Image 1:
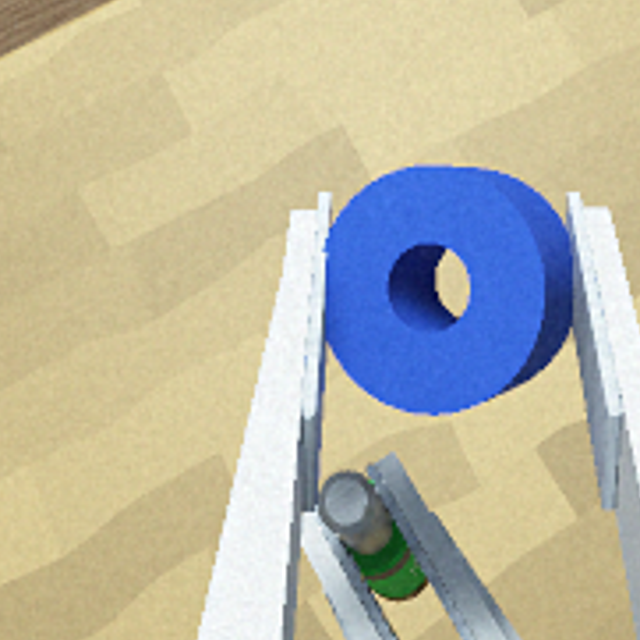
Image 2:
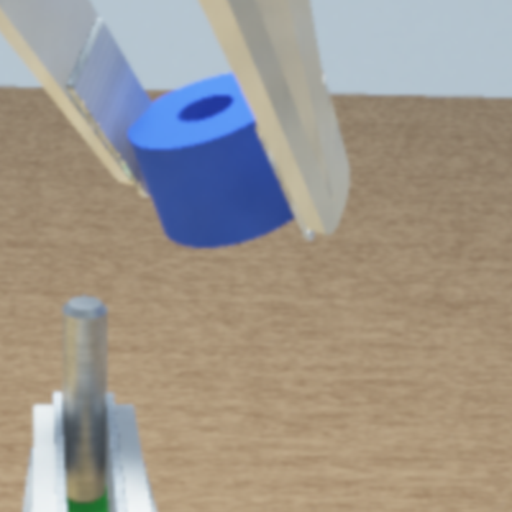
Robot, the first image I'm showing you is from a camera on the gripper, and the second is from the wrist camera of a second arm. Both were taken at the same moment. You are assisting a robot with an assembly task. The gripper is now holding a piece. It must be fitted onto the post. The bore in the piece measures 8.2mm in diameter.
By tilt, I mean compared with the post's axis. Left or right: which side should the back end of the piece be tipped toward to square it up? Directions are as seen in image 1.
Right
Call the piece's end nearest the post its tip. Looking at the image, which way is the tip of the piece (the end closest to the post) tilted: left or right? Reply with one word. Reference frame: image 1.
right
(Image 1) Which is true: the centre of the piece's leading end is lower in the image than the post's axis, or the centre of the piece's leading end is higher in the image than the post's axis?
higher
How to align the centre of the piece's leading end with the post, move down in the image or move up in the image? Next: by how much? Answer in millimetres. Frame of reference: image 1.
down, 20 mm
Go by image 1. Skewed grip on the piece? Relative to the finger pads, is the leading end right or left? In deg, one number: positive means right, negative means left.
19
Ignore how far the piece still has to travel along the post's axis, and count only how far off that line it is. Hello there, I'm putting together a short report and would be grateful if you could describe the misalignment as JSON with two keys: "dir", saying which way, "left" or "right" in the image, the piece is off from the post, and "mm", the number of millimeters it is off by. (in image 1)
{"dir": "right", "mm": 14}
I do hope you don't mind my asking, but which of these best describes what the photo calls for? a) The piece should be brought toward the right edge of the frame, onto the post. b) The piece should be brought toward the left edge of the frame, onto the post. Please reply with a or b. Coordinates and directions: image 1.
b
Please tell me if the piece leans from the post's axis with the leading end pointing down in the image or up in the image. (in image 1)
up
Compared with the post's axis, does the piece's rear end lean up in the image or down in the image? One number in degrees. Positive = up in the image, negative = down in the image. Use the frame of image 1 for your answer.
-14
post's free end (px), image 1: (346, 501)
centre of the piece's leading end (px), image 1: (473, 280)
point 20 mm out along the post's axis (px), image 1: (327, 480)
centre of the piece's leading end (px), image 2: (239, 205)
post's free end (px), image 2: (85, 302)
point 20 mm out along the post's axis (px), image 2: (85, 163)
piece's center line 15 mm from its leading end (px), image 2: (207, 113)
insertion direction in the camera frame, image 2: [0.00, 0.96, 0.28]
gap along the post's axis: 10 mm
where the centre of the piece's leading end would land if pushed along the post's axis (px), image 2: (236, 273)
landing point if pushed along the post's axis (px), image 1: (474, 300)
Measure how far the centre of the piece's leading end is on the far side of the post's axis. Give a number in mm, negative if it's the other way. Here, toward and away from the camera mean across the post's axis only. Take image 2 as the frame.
12
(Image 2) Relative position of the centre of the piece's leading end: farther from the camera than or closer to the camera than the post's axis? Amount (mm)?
farther, 12 mm
